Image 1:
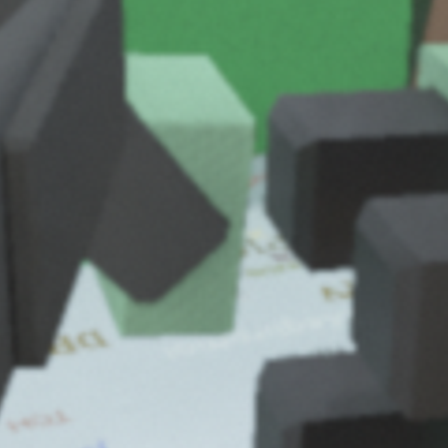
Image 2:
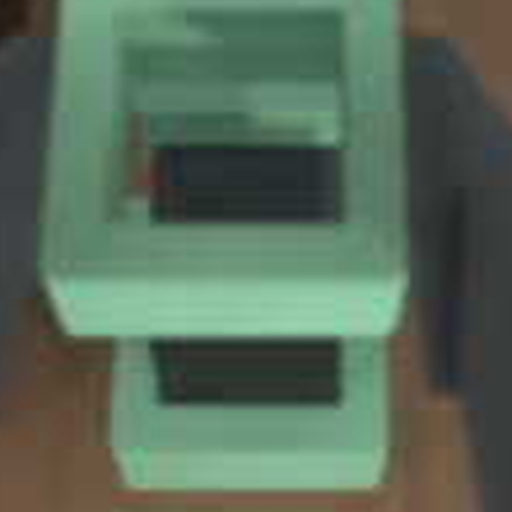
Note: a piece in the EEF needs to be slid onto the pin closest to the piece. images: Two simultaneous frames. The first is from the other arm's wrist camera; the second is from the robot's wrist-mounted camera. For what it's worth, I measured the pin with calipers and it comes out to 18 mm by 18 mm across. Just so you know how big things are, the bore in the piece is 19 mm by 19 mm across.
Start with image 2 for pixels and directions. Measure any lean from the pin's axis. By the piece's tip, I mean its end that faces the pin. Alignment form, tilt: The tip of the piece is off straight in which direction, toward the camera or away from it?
The tip is off straight by 4° away from the camera.
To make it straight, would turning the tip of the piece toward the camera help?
Yes
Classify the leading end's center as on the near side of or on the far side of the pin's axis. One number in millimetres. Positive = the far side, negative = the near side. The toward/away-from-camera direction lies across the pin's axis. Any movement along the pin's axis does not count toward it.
0.3
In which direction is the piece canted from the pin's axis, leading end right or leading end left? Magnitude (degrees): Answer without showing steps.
0°
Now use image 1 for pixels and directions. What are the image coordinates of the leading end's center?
(219, 189)
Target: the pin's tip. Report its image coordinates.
(279, 182)
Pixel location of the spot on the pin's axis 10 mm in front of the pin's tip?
(203, 187)
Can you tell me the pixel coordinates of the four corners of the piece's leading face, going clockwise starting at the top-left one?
(206, 54), (257, 121), (234, 338), (186, 249)
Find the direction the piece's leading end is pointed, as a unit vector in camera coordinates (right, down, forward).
[0.94, 0.05, 0.32]
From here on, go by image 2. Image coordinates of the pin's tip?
(244, 222)
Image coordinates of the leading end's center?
(232, 181)
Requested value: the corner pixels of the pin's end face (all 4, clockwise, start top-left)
(171, 154), (320, 154), (321, 294), (164, 294)
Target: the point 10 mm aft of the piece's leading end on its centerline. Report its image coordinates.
(228, 133)
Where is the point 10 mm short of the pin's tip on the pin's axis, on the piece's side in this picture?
(241, 173)
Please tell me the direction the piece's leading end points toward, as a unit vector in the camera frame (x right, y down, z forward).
[-0.01, 0.49, 0.87]
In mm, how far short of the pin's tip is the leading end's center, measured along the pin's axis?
8.1 mm
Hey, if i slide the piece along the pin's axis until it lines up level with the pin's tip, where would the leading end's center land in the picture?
(235, 220)
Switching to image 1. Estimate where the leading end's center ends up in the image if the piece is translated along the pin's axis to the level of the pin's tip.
(280, 186)
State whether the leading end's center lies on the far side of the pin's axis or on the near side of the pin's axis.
near side
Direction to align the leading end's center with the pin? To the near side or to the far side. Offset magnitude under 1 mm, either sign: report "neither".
neither
